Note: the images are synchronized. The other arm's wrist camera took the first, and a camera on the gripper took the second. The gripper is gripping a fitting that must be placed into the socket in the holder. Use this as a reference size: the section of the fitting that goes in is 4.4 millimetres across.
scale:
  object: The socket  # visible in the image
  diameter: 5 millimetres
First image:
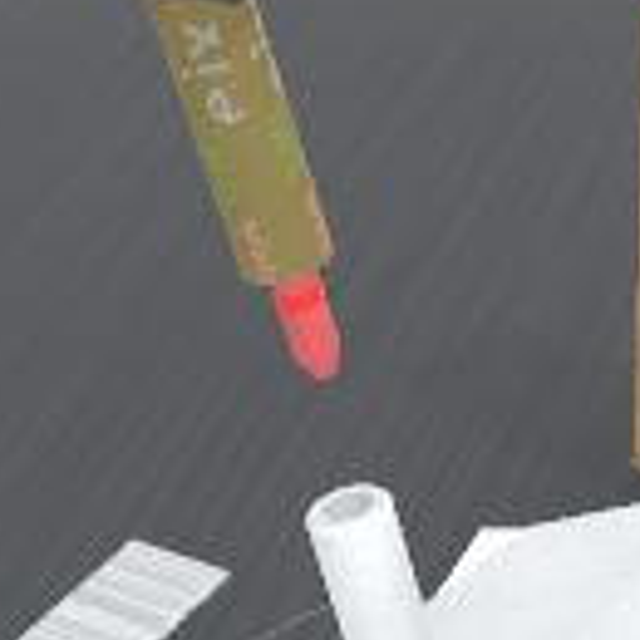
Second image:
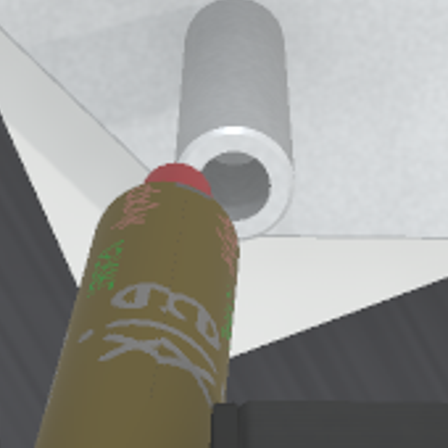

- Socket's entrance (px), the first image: x=347, y=506
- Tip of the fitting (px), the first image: x=325, y=373
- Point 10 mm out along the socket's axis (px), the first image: x=317, y=412
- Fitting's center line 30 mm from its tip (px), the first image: x=218, y=52
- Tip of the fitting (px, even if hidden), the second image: x=178, y=183
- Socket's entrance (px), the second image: x=234, y=186
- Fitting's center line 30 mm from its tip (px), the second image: x=137, y=402
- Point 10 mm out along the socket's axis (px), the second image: x=233, y=243
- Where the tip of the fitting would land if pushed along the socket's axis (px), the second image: x=183, y=125
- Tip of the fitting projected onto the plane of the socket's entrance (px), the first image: x=356, y=476

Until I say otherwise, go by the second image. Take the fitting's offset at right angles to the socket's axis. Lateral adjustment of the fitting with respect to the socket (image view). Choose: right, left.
Right

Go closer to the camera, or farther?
Farther.

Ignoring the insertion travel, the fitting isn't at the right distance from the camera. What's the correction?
Move it farther from the camera.

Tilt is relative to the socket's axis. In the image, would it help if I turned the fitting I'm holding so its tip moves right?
No
